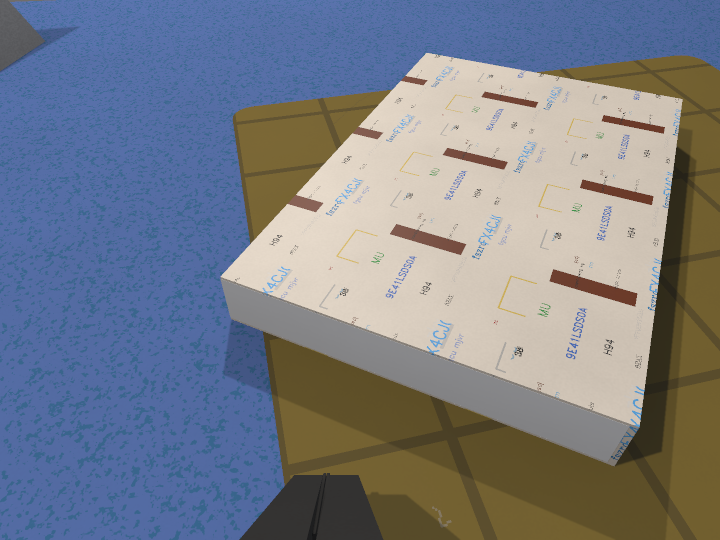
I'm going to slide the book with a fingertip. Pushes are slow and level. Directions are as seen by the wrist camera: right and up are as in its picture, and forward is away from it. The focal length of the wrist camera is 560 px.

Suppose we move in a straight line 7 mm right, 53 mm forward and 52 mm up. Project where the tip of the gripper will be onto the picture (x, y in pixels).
[357, 281]

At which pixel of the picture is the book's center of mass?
[490, 192]

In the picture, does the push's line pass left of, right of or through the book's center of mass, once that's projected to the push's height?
Left of it

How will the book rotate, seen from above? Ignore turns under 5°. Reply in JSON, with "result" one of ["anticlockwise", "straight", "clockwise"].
{"result": "clockwise"}

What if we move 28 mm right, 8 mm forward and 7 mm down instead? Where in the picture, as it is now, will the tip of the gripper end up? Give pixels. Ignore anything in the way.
[435, 511]

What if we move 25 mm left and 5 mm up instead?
[226, 474]

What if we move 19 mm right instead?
[404, 496]
